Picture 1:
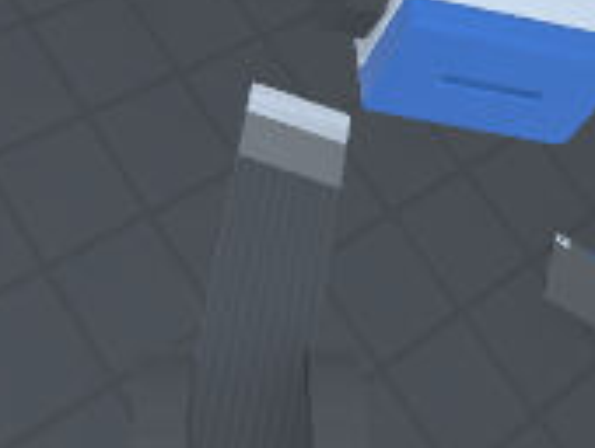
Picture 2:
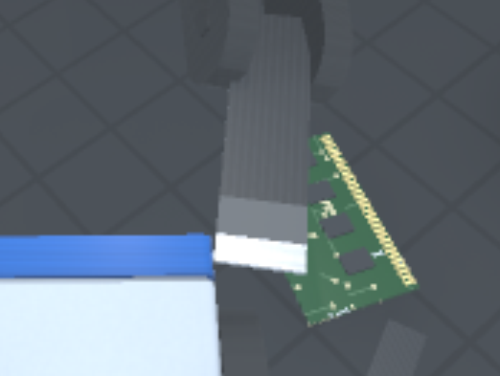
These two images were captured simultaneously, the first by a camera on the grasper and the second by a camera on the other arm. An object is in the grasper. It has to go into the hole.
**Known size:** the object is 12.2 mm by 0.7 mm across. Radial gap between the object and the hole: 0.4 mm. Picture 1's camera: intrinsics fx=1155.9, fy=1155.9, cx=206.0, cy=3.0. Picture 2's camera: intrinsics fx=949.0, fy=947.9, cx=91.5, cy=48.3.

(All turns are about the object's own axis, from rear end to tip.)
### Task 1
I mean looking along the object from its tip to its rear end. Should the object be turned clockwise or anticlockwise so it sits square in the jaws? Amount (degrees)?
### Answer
Clockwise, 19 deg
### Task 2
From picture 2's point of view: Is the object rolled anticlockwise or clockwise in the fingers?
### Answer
Anticlockwise
